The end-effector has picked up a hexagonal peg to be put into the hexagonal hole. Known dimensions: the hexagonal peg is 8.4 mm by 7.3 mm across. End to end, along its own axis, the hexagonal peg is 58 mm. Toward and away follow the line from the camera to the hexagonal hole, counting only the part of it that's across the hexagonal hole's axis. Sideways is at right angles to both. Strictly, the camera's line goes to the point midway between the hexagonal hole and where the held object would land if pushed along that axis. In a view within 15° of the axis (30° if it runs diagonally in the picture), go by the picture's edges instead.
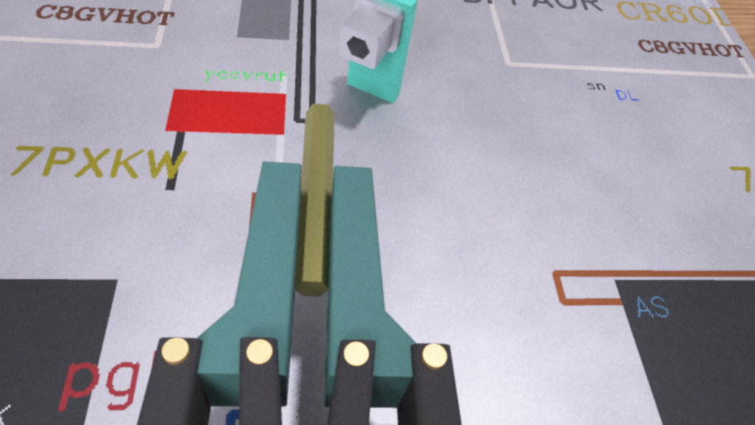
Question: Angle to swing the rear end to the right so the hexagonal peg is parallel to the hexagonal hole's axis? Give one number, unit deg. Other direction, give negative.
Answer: -23
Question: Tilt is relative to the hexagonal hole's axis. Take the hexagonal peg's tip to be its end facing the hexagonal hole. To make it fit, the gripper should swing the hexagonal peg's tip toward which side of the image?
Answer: Right
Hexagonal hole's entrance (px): [358, 47]
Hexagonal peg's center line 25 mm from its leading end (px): [317, 179]
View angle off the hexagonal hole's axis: 44°
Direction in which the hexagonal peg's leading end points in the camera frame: [-0.03, -0.81, 0.58]
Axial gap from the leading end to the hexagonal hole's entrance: 3.22 cm
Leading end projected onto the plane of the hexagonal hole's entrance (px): [368, 51]
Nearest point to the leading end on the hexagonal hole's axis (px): [309, 108]
